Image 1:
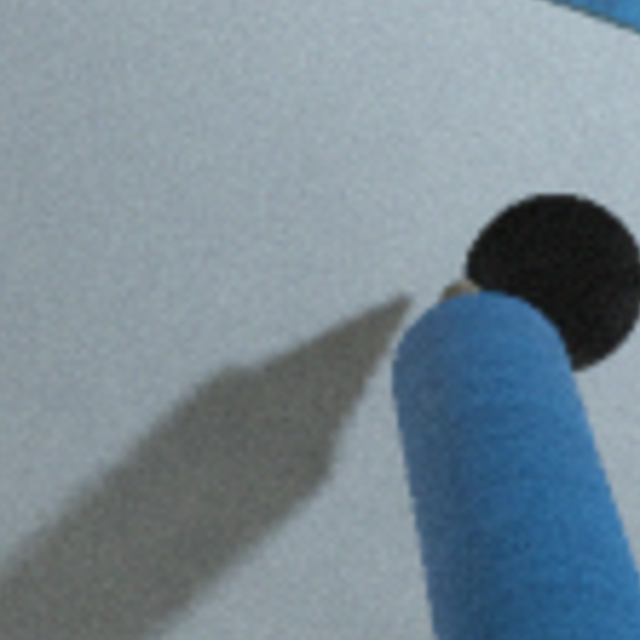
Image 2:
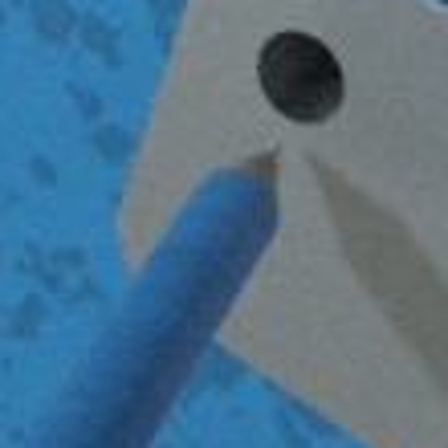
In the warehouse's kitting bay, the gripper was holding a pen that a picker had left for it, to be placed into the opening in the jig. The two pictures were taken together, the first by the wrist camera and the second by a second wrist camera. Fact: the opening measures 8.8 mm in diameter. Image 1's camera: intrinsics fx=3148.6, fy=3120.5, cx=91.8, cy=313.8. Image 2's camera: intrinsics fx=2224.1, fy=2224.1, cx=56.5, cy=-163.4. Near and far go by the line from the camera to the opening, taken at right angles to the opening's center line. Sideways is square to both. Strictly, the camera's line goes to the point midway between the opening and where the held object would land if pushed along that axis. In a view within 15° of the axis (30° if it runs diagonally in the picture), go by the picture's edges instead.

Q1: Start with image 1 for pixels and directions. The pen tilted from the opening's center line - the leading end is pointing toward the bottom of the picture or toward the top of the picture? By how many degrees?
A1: 14° up
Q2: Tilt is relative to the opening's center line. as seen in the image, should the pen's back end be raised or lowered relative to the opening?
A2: it should be raised.
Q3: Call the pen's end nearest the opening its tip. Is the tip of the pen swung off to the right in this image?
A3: Yes.
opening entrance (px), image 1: [554, 284]
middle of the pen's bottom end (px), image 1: [457, 285]
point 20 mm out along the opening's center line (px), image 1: [625, 320]
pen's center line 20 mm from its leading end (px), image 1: [496, 441]
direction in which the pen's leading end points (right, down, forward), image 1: [0.03, -0.33, 0.94]
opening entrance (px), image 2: [300, 77]
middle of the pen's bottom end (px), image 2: [276, 145]
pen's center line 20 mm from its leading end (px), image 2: [207, 254]
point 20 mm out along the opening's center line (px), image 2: [177, 161]
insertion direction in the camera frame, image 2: [0.58, -0.25, 0.77]
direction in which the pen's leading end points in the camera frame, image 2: [0.36, -0.31, 0.88]
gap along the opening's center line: 3.8 mm
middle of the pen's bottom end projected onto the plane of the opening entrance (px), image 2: [298, 130]
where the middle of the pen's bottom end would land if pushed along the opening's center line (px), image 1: [448, 279]
